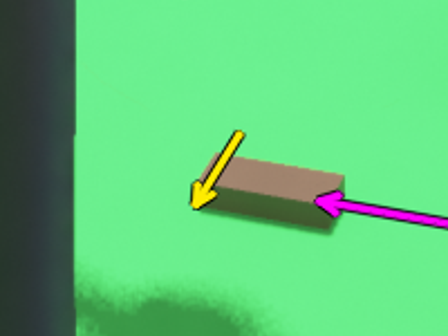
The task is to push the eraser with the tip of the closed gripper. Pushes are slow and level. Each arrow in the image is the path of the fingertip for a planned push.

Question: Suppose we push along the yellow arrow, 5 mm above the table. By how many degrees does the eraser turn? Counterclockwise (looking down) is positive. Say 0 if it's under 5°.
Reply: 47
